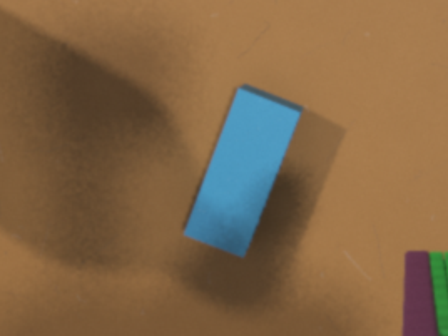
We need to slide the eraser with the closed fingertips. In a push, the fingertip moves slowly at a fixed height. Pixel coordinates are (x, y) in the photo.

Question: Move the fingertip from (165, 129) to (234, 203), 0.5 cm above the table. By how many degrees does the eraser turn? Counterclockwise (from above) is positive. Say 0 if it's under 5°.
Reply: 33
